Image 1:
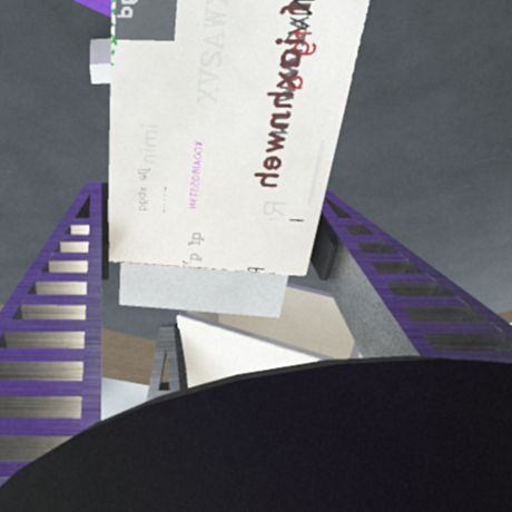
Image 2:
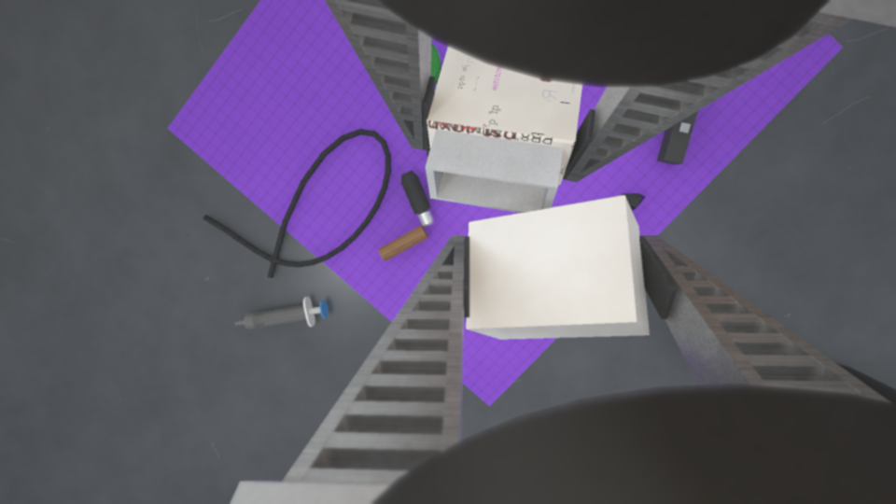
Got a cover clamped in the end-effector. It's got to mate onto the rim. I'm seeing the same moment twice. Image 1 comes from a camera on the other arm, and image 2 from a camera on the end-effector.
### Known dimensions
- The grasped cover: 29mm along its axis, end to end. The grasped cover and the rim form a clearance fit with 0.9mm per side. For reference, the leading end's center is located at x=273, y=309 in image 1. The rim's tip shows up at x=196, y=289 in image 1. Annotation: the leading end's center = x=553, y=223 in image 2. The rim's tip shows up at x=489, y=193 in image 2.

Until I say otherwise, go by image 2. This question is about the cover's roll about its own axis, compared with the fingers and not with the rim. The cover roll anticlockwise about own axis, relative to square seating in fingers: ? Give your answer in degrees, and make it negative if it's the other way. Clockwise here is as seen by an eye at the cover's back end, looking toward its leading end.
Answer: +27.2

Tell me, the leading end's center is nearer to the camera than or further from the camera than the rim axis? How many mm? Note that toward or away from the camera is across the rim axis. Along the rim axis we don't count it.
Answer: further, 1.8 mm

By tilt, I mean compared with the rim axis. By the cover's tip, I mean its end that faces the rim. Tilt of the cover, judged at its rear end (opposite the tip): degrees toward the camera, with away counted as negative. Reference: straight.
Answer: -5.9°

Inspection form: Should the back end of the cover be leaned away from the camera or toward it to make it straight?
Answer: The back end should be leaned 5.9° toward the camera.

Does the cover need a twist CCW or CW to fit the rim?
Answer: It needs a 26.5° twist CW.

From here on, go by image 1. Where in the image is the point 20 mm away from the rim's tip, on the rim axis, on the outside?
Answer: x=188, y=354

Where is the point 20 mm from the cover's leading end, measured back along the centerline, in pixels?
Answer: x=273, y=366

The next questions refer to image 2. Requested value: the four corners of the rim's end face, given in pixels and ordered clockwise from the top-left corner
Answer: x=425, y=167, x=557, y=187, x=547, y=217, x=430, y=198

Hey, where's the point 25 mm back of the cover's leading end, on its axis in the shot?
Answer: x=556, y=316

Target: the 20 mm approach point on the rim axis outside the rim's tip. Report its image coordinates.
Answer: x=475, y=259

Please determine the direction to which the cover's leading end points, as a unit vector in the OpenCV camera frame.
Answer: [0.04, -0.95, 0.31]

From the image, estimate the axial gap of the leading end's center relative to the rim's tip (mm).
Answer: 5.2 mm

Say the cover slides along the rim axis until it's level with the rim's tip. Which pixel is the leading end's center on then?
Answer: x=555, y=206

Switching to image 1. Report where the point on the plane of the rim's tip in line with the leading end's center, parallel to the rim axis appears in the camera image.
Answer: x=276, y=291

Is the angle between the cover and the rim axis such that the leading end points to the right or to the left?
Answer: left

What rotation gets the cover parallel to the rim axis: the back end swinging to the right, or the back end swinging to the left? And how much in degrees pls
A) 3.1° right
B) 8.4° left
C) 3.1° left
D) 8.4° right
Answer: B
